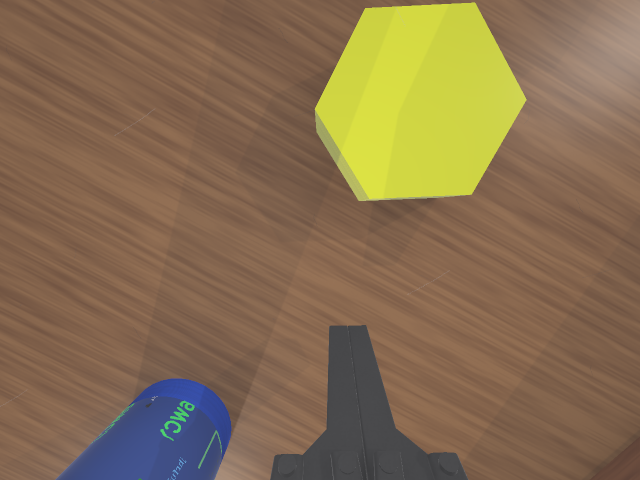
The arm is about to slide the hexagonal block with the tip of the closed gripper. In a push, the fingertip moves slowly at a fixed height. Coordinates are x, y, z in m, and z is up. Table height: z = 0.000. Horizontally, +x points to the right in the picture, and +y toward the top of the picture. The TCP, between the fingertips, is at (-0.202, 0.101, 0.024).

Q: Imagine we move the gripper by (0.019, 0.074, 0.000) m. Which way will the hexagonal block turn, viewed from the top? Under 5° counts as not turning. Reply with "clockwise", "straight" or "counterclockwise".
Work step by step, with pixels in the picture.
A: The push goes from (347, 343) to (394, 172).
In the picture, it goes mostly up.
The center of mass is at (407, 118). Projected to the push's height, it's at (413, 111).
The push's line passes through the center of mass.
Pushing up, through the center of mass, slides it with almost no turn.
Answer: straight

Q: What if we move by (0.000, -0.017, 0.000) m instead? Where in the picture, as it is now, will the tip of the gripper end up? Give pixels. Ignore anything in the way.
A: (347, 379)

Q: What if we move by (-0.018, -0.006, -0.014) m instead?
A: (308, 340)
